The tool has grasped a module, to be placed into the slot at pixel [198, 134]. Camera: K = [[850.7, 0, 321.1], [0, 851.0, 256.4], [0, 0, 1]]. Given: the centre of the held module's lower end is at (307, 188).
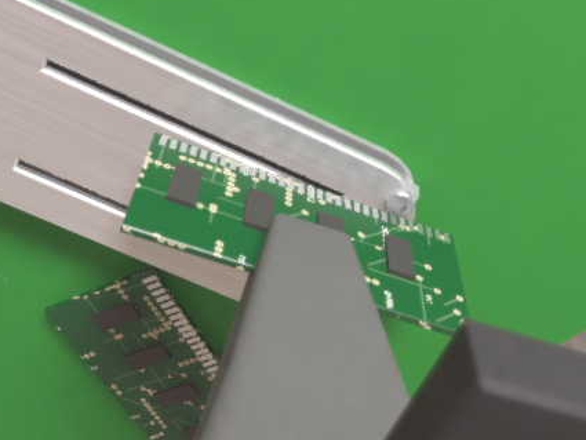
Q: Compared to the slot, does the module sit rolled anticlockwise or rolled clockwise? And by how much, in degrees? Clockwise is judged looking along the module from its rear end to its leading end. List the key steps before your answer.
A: Across its leading end, its midline runs from (159, 137) to (445, 235)
Matched to the slot, that would run from (162, 129) to (441, 241)
So it's rolled about 3° anticlockwise
So: 3° anticlockwise
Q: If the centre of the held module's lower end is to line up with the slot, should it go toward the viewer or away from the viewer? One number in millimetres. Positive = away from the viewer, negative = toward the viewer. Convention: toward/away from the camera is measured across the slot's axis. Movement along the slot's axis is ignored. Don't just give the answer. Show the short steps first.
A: Leading end at (307, 188), slot at (198, 134)
Gap along the axis ≈ 4.1 mm
Pushed straight in, it lands at (310, 177)
Its miss has a component of 4.2 px away from the viewer
Scale that way ≈ 4.31 px/mm
Offset = 4.2 / 4.31 = 1.0 mm
So: -1.0
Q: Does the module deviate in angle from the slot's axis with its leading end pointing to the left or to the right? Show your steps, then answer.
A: Leading end at (307, 188)
10 mm back along its center line: (306, 215)
If it were straight, that would be at (302, 214)
The difference has a component of 4.6 px to the right
At about 5.23 px/mm, that's 4.6 / 5.23 = 0.9 mm
Its rear end leans asin(0.9 / 10) = 5° that way, so its leading end points to the left
So: Left
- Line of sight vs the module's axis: 31°
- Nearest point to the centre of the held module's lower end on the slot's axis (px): (193, 143)
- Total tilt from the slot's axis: 5°
